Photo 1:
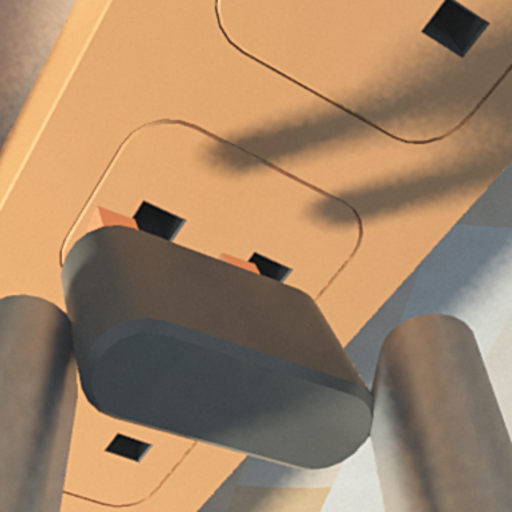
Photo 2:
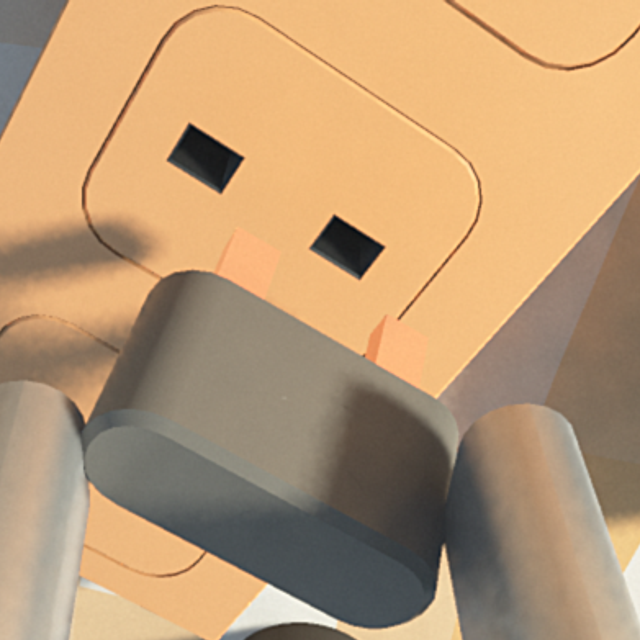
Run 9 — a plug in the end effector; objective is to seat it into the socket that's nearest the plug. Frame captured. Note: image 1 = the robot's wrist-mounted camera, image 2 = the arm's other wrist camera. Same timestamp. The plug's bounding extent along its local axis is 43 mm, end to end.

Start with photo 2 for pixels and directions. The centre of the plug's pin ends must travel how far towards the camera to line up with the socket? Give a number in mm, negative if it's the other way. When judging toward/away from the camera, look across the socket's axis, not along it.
7
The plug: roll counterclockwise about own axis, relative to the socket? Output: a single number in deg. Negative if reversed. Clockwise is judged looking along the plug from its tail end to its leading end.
3
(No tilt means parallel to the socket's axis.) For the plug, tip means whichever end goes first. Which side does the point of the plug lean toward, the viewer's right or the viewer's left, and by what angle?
The viewer's right, 6°
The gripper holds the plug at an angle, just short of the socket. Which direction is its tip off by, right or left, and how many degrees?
Right, 6 degrees
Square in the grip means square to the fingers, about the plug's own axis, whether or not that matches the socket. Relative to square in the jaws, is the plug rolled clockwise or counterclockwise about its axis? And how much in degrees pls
Clockwise, 24 deg
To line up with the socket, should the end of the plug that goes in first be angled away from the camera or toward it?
away
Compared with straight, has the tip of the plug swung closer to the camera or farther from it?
closer
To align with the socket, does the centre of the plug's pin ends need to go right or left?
Left
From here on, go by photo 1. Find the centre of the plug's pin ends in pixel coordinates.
[172, 245]
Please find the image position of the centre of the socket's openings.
[212, 249]
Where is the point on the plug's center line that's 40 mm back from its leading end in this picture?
[233, 392]
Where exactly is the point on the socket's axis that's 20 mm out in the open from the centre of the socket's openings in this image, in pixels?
[224, 323]
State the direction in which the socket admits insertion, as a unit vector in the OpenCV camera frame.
[-0.08, -0.69, 0.72]
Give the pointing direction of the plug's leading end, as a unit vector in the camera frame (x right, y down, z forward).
[-0.20, -0.58, 0.79]
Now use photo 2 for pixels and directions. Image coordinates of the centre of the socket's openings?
[277, 204]
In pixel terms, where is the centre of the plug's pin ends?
[327, 291]
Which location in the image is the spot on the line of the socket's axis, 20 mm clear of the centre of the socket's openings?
[264, 275]
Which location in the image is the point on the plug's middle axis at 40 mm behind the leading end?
[261, 513]
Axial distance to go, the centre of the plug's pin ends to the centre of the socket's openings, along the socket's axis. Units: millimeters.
9 mm
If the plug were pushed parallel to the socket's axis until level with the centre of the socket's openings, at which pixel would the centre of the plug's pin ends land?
[330, 259]
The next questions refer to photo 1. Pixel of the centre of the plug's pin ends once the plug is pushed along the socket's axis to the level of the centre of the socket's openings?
[169, 213]
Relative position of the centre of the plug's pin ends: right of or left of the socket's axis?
Left
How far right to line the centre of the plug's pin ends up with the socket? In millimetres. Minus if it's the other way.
6
